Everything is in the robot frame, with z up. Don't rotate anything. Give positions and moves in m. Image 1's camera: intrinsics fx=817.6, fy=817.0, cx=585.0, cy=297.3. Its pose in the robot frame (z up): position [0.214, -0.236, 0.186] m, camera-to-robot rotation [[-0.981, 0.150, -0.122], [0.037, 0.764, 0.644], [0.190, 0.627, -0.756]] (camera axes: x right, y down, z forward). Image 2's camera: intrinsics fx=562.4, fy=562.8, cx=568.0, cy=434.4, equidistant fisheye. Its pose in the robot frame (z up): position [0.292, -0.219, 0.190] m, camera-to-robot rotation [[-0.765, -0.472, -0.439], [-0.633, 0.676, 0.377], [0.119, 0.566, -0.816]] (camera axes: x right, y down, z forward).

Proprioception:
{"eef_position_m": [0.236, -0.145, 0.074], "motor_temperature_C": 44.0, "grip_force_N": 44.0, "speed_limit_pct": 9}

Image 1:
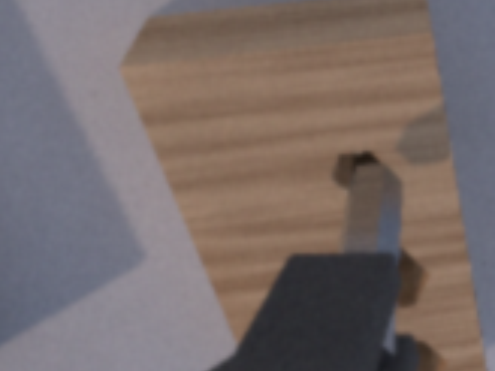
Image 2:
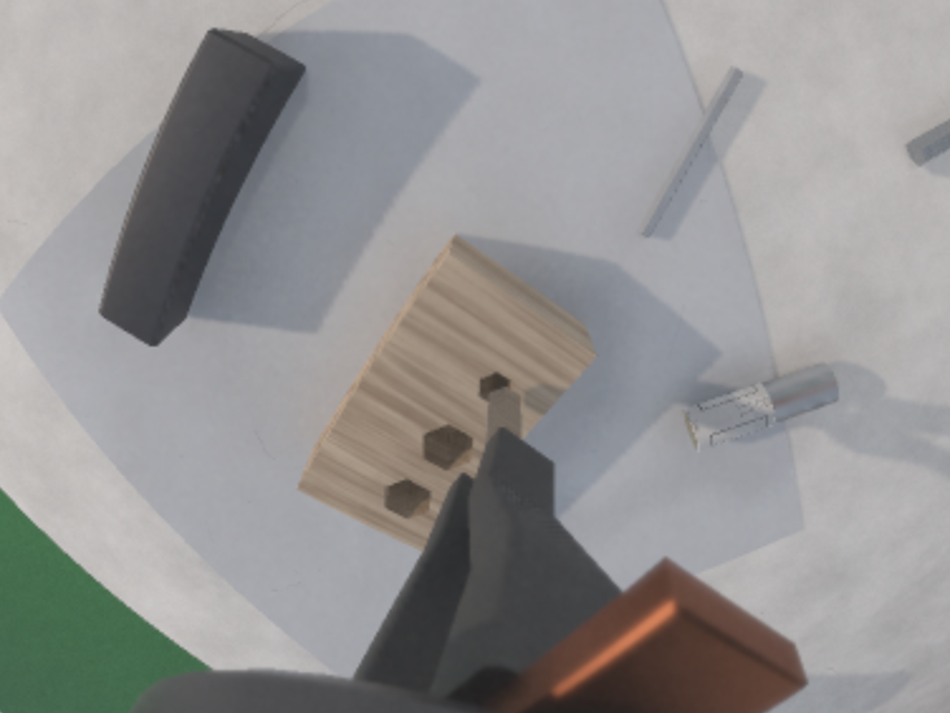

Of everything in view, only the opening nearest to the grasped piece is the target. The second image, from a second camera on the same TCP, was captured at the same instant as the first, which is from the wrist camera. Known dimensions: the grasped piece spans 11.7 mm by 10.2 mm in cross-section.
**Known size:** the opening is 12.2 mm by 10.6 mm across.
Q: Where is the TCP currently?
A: [0.236, -0.145, 0.074]

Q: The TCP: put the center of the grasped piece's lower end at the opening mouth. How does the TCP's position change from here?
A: [0.003, 0.000, -0.006]

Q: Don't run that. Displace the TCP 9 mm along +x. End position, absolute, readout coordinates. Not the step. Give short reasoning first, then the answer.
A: Now at [0.236, -0.145, 0.074]
Move by [0.009, 0.000, 0.000]
x: 0.236 + 0.009 = 0.245
y: -0.145 + 0.000 = -0.145
z: 0.074 + 0.000 = 0.074
=> [0.245, -0.145, 0.074]
